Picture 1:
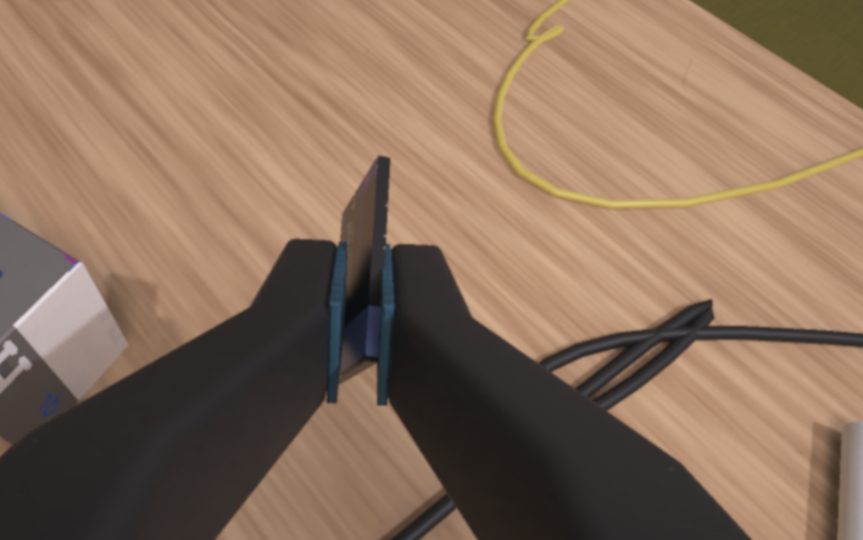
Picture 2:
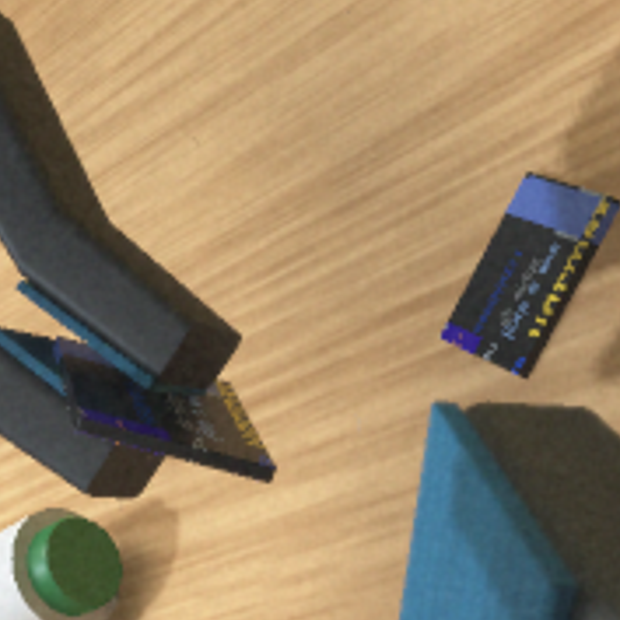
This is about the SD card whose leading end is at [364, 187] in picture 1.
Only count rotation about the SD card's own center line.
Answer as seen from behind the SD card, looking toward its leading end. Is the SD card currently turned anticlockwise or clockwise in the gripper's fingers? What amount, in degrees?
14 degrees clockwise
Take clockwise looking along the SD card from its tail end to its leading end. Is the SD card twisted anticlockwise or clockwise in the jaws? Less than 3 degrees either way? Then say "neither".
clockwise
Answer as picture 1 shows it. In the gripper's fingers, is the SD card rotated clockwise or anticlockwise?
clockwise
